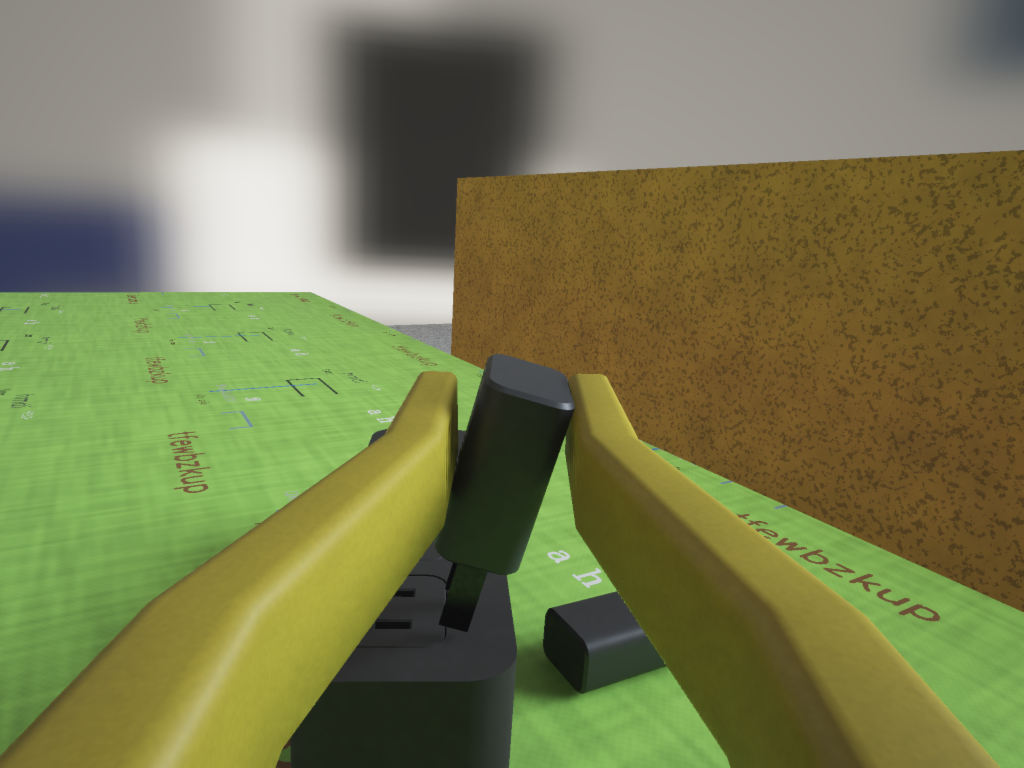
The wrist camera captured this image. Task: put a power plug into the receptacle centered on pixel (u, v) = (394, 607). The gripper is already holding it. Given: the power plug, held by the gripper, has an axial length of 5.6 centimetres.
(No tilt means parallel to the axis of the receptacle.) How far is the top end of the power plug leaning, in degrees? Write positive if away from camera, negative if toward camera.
-5°

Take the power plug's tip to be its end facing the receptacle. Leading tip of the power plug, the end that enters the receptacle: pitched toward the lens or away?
Away

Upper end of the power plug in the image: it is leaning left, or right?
right

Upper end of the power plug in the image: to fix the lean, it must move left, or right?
left

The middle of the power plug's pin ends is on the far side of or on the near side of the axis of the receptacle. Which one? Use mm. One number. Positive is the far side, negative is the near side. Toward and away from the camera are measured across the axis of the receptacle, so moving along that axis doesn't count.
-5.0

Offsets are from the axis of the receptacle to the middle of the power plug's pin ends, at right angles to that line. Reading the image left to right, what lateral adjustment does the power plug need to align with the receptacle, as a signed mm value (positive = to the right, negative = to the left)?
-13.5 mm

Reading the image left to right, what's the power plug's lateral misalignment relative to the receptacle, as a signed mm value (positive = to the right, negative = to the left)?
+13.5 mm

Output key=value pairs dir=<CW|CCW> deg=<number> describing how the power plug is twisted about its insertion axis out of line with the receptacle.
dir=CW deg=4

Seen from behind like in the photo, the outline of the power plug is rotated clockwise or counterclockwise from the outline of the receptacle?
clockwise

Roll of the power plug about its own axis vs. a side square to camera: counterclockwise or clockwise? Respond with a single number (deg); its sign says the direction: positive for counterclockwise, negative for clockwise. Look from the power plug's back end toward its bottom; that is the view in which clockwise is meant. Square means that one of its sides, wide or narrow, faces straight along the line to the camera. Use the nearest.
6

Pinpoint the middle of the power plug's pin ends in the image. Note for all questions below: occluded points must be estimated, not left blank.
(455,609)

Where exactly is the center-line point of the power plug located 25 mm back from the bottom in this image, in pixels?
(487,511)

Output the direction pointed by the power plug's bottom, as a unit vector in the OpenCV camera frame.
[-0.29, 0.91, 0.28]

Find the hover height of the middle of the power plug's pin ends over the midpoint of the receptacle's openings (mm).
2.7 mm

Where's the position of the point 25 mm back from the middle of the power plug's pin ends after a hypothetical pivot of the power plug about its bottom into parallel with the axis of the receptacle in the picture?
(460,504)

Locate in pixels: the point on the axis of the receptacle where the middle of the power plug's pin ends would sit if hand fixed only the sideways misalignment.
(395,597)

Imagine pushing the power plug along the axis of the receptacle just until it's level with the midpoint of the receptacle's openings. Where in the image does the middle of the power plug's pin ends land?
(455,619)
